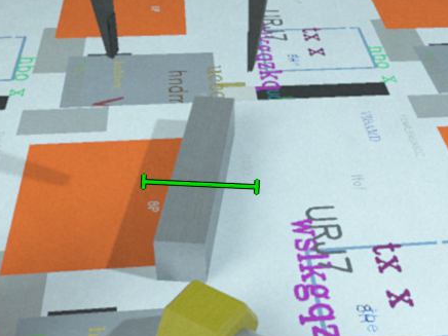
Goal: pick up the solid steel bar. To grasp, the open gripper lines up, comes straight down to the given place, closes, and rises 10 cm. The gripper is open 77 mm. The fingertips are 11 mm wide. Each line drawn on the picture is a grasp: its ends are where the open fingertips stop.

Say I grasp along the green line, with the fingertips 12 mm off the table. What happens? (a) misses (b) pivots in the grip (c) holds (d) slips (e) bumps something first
c
